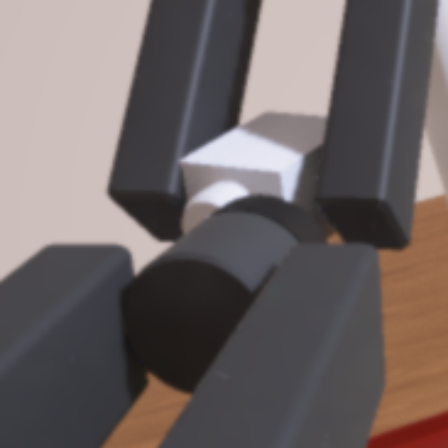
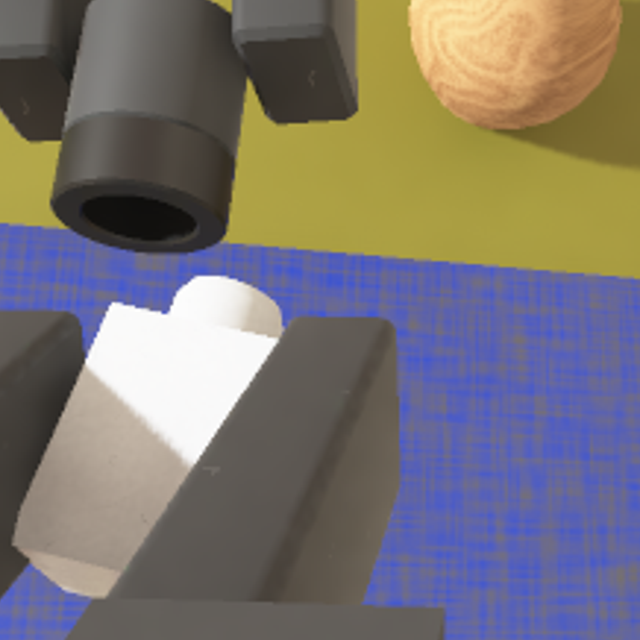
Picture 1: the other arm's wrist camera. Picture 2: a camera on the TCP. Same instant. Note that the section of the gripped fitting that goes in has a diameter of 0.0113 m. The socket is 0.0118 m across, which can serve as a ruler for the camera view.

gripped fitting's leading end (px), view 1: (211, 232)
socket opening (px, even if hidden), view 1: (267, 257)
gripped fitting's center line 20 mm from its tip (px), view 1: (282, 183)
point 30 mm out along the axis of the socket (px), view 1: (330, 194)
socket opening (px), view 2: (139, 221)
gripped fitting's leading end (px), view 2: (235, 299)
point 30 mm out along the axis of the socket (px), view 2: (95, 496)
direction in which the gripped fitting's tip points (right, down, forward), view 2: [0.24, -0.87, 0.44]
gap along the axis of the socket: 9 mm
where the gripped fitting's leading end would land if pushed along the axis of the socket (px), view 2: (245, 222)
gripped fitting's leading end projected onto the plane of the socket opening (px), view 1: (185, 253)
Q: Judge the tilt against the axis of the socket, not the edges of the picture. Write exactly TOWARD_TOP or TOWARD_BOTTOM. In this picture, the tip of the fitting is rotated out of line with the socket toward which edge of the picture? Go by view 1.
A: TOWARD_BOTTOM
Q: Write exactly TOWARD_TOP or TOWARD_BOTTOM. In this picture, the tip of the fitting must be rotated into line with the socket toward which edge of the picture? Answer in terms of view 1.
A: TOWARD_TOP
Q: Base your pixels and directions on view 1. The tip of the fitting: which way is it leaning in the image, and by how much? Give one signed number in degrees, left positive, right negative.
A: 12°
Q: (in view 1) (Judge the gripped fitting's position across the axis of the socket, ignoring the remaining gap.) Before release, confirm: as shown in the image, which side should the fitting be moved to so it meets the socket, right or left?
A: Right
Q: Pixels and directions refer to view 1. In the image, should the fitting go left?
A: No
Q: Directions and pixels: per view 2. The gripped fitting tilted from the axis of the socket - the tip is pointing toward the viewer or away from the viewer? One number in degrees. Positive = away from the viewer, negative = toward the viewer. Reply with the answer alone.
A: 1
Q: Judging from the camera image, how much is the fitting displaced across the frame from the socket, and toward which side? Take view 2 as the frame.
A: 11 mm toward the right
